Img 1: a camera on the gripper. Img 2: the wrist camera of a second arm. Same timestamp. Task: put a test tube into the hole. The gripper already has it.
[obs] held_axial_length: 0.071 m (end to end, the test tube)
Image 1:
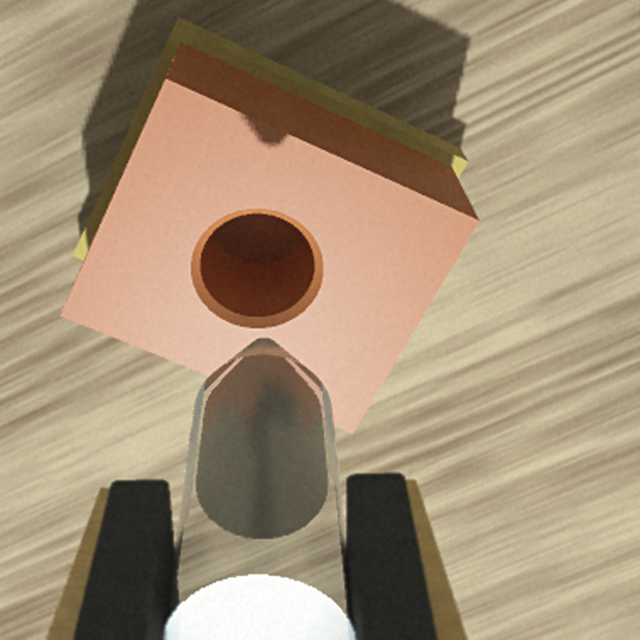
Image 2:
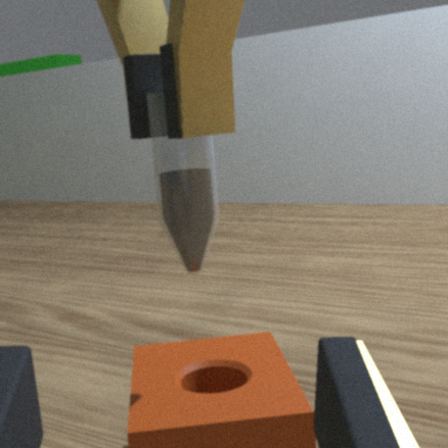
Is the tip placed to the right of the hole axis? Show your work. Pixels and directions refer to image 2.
Tip at (193, 272), hole at (213, 375)
Gap along the axis ≈ 42.8 mm
Pushed straight in, it lands at (203, 376)
Its miss has a component of 10.0 px to the left
Scale that way ≈ 2.5 px/mm
Offset = 10.0 / 2.5 = 4.0 mm
Final answer: No
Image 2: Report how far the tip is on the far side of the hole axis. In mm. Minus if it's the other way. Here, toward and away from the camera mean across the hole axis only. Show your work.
Image 2: tip at (193, 272), hole at (213, 375)
Image 1: tip at (264, 351), hole at (257, 270)
Let g be the gap along the axis, d the offset away from image 2's camera, and s the offset to the right in image 2
s ≈ -4.0 mm
In image 2 it looks 39.1 mm out along the axis: 0.91 g + 0.41 d = 39.1
In image 1 it looks 1.9 mm across the axis (right is positive): 0.9 d - 0.44 s = 1.9
Solving: g = 42.9 mm, d = 0.2 mm
Final answer: 0.2
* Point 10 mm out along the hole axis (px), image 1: (256, 289)
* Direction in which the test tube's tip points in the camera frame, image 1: [0.00, -0.36, 0.93]
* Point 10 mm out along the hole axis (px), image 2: (211, 351)
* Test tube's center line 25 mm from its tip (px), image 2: (188, 209)
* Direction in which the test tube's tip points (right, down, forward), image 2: [0.09, 0.99, 0.08]
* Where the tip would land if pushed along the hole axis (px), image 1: (265, 256)
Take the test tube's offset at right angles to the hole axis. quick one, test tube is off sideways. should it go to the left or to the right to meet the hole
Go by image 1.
to the left
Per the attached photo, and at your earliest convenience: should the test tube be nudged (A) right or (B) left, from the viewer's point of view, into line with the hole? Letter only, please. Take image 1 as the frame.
B
